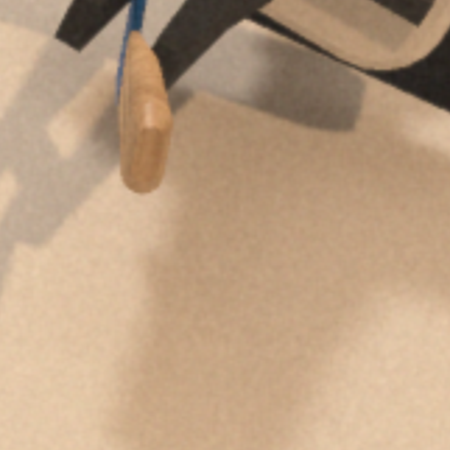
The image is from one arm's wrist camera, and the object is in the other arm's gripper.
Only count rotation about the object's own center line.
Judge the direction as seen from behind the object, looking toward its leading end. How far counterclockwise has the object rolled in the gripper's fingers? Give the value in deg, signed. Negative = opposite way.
-20
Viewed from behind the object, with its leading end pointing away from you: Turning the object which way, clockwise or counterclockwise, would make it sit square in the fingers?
Counterclockwise
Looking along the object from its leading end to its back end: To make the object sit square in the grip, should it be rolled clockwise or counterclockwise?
Clockwise
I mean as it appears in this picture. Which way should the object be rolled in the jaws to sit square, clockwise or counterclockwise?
Clockwise
